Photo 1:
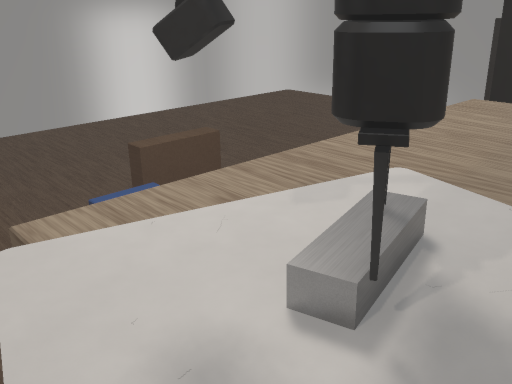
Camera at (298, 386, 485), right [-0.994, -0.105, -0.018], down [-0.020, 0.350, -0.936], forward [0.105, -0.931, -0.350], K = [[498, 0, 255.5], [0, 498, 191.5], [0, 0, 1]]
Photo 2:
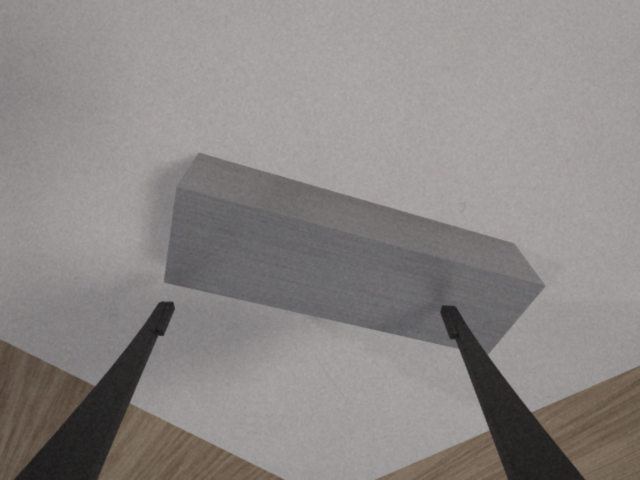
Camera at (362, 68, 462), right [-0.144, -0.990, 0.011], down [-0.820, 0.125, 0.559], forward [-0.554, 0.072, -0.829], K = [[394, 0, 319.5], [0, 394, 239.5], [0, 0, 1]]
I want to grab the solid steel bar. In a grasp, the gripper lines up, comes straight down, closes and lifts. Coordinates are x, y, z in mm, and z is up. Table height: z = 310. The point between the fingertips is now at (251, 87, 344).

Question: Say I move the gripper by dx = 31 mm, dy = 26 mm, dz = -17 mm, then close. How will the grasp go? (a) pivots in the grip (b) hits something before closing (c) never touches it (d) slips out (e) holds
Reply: b

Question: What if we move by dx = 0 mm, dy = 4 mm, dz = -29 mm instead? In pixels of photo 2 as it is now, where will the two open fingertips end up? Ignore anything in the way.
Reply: (185, 261) and (416, 265)

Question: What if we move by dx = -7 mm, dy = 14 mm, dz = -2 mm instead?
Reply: (149, 316) and (404, 320)

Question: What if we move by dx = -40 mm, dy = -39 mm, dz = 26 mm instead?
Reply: (285, 412) and (552, 413)

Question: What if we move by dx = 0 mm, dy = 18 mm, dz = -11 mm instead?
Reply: (142, 291) and (392, 294)

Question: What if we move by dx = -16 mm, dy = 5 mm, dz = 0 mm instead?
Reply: (176, 333) and (427, 336)

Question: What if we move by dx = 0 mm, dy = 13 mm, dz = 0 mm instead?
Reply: (143, 308) and (408, 311)
